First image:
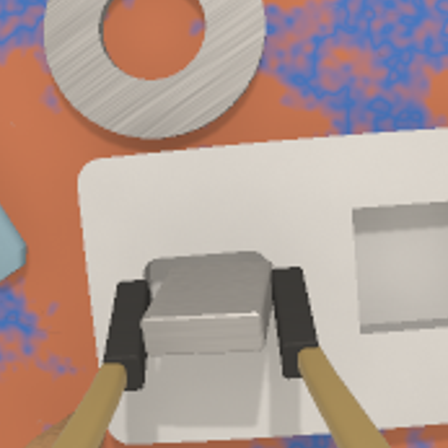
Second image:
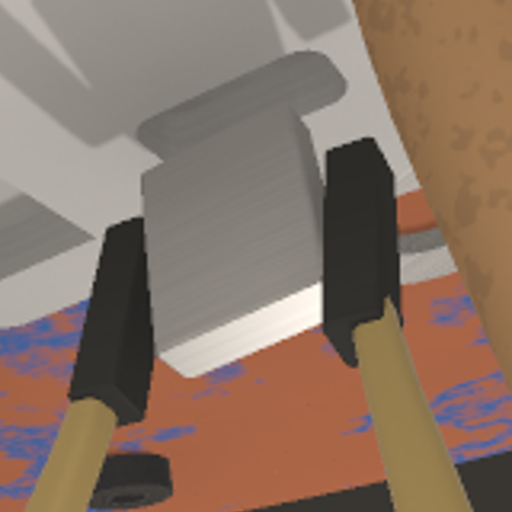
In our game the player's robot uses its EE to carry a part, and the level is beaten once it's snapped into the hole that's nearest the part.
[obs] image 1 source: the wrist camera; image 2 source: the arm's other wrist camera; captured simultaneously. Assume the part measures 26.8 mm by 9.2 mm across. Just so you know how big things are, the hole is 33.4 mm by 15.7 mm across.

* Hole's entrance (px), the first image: x=206, y=284
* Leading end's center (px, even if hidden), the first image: x=222, y=279
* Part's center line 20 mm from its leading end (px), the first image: x=211, y=310
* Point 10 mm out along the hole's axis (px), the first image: x=202, y=290
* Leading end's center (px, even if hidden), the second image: x=224, y=152
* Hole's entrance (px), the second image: x=241, y=111
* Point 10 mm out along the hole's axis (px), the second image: x=251, y=163
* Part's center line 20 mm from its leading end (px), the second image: x=240, y=250
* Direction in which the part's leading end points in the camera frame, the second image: [-0.14, -0.78, 0.61]
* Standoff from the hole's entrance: 4.9 mm
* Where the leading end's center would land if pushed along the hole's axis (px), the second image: x=219, y=127
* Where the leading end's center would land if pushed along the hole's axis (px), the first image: x=224, y=276

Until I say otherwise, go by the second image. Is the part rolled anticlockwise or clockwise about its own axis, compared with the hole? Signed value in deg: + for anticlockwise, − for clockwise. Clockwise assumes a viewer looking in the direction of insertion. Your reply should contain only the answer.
0

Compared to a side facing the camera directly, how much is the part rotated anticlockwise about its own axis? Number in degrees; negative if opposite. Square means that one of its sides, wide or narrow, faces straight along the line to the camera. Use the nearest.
24

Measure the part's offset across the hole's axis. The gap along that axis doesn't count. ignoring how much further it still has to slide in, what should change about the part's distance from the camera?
make it closer

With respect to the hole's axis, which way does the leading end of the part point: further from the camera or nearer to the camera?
Further

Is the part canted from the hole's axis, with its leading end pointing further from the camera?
Yes

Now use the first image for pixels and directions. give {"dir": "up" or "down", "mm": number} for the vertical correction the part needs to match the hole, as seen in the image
{"dir": "down", "mm": 2.1}
